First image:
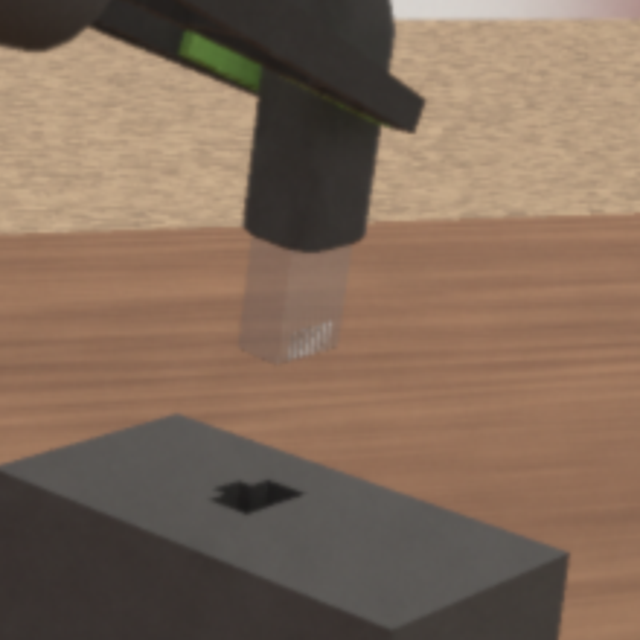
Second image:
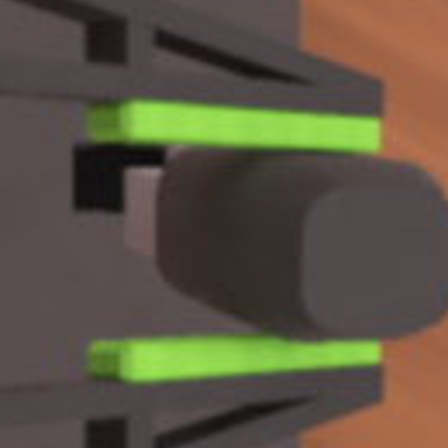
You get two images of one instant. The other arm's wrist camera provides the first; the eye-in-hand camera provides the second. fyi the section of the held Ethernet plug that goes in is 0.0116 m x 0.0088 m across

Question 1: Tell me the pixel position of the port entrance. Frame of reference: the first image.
(257, 496)
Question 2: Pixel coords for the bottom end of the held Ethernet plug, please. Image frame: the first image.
(287, 348)
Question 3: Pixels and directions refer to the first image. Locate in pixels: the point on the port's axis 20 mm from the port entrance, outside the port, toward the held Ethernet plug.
(268, 348)
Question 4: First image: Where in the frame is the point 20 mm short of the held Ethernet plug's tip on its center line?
(308, 194)
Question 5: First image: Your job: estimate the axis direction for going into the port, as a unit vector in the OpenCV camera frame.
[-0.05, 0.92, 0.38]
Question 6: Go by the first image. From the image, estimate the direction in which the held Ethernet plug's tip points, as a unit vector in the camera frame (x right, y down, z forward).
[-0.10, 0.89, 0.44]
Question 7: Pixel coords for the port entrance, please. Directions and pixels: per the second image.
(136, 177)
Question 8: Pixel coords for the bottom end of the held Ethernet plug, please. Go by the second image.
(194, 208)
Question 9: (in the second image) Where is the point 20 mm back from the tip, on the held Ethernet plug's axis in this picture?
(261, 226)
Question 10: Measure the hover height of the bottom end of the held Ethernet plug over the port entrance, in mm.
21
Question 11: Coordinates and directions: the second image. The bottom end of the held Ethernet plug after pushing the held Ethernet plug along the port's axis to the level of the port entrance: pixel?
(135, 211)
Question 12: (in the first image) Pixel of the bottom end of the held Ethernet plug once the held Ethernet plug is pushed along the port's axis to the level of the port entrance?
(276, 504)
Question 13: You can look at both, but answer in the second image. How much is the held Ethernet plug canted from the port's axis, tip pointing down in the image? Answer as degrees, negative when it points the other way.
-5
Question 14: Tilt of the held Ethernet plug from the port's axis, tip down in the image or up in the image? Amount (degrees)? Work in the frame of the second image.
5 degrees up
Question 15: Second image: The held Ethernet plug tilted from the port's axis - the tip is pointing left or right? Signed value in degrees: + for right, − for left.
1
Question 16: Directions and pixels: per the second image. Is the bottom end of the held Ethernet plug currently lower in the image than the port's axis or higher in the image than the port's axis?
lower
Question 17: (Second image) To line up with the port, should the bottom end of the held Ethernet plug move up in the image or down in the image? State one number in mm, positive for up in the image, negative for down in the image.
3
